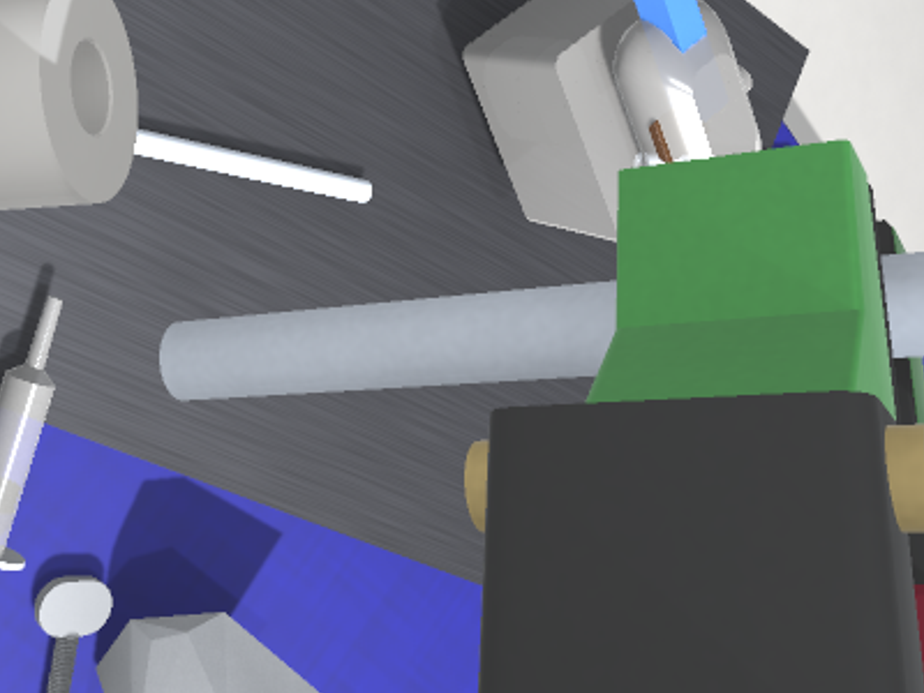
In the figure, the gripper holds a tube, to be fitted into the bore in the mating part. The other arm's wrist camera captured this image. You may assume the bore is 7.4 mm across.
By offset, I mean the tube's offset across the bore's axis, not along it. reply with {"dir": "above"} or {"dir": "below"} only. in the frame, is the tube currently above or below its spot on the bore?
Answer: {"dir": "below"}
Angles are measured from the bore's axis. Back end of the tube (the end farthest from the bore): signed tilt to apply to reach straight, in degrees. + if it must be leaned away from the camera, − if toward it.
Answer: 11.5°
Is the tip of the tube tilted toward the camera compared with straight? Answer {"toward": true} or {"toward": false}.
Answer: {"toward": false}
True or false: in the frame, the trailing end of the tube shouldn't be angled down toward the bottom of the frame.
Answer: False
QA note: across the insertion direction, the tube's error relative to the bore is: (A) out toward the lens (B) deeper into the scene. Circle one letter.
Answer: B
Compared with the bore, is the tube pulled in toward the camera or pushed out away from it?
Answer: Pushed out
